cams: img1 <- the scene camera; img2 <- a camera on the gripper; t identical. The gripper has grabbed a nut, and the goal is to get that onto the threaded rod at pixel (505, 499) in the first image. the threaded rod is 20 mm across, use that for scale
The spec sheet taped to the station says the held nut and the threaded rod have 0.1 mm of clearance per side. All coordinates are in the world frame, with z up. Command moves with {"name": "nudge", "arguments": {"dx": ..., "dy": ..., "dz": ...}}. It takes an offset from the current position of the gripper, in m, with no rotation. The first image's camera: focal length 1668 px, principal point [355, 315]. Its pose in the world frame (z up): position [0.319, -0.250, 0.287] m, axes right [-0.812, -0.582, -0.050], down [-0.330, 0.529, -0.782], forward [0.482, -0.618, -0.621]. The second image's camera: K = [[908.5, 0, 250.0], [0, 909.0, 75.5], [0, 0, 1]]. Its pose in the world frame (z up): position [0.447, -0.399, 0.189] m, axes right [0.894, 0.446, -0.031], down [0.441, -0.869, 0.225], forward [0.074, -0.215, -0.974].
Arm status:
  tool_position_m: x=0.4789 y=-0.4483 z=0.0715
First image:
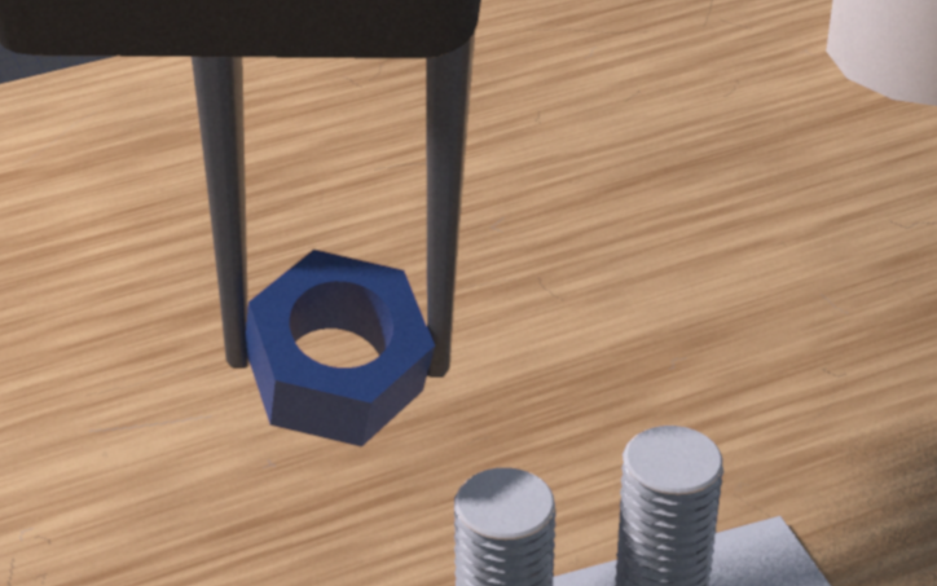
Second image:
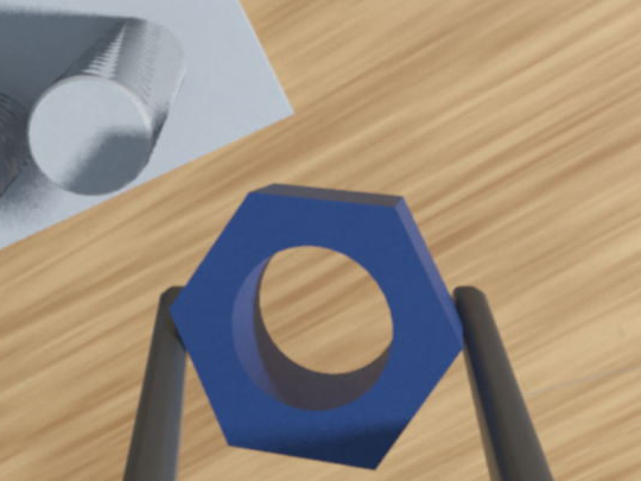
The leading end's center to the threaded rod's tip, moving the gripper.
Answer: {"name": "nudge", "arguments": {"dx": -0.0415, "dy": 0.0017, "dz": -0.0127}}
